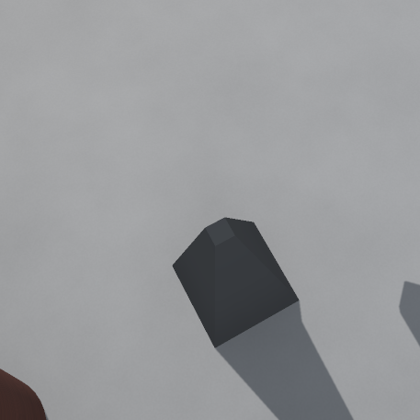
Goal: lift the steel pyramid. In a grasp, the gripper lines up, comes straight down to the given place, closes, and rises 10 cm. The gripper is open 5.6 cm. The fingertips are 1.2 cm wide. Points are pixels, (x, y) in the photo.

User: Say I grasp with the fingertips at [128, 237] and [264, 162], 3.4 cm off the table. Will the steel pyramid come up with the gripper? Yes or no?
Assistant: No
